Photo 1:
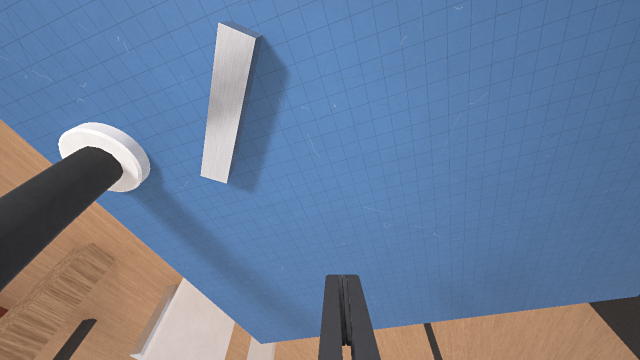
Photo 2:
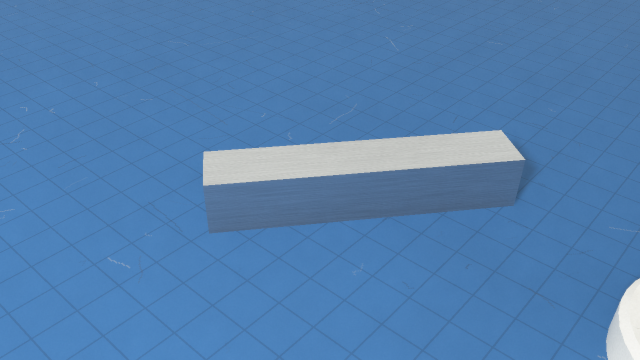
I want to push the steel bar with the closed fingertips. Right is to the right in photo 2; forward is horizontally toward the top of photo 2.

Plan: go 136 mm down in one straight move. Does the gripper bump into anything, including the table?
No
